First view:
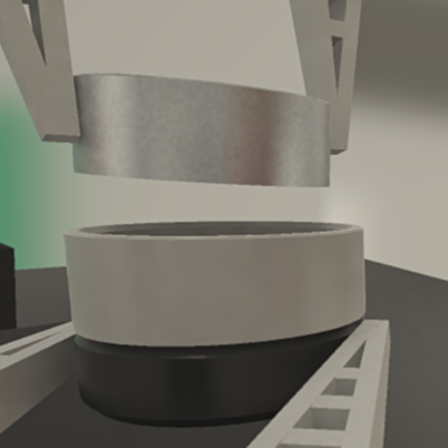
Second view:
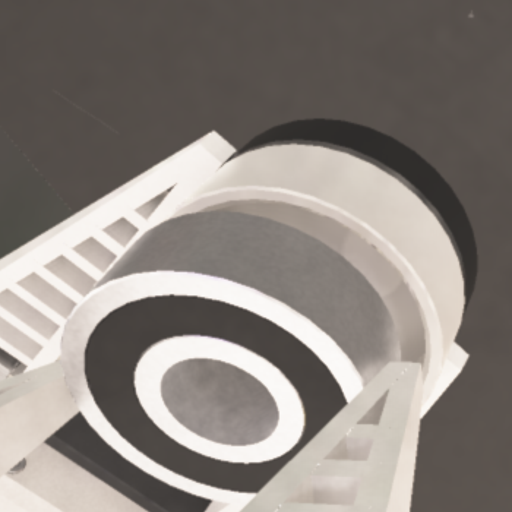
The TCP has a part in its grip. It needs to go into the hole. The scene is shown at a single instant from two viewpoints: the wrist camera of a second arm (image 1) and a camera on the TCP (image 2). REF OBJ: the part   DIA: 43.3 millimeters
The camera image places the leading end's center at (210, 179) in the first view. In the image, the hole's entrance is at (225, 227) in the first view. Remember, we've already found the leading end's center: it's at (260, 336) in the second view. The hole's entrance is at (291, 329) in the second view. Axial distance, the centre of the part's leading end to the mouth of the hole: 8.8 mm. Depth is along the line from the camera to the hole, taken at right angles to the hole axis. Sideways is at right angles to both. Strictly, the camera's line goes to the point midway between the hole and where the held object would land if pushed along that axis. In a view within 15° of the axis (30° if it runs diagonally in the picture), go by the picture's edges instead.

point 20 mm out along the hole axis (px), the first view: (218, 115)
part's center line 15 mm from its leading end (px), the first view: (209, 95)
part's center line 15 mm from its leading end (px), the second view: (221, 401)
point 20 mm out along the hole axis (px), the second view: (239, 405)
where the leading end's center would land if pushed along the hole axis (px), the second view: (282, 306)
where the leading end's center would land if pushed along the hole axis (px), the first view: (213, 226)
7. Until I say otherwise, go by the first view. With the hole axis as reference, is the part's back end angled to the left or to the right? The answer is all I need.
right
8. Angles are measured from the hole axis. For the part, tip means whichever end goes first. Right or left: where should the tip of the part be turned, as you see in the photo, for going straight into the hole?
right
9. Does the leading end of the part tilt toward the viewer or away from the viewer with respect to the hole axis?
away
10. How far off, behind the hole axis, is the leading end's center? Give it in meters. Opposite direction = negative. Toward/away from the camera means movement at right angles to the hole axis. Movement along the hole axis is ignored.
+0.004
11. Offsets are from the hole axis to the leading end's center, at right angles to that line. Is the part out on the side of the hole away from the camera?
Yes
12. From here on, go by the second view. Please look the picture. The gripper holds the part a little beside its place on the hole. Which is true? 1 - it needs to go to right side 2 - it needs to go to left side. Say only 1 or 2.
1
